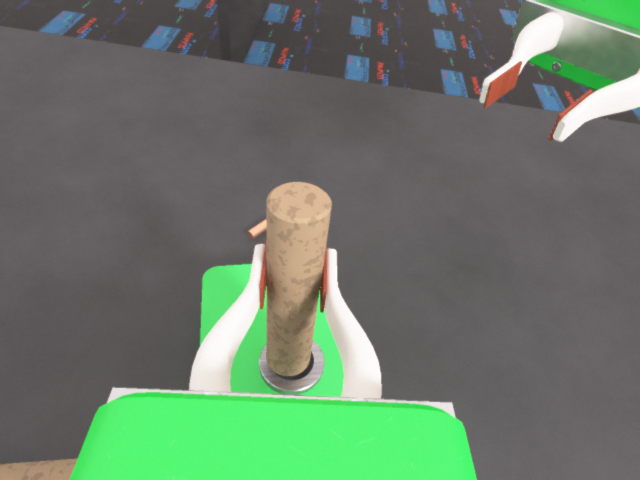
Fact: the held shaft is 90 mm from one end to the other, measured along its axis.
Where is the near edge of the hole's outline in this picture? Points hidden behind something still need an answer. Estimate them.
(290, 380)
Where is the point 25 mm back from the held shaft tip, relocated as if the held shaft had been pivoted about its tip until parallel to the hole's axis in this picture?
(290, 324)
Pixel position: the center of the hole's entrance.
(292, 359)
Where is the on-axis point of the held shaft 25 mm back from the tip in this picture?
(290, 324)
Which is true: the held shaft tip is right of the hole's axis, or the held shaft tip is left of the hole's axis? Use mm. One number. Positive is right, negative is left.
-2
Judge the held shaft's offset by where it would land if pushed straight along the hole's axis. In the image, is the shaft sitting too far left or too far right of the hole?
Left
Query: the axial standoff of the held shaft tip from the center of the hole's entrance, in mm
2
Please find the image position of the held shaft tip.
(288, 357)
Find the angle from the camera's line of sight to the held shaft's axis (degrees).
31
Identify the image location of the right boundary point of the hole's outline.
(314, 361)
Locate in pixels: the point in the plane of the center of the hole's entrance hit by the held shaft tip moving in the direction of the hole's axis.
(288, 359)
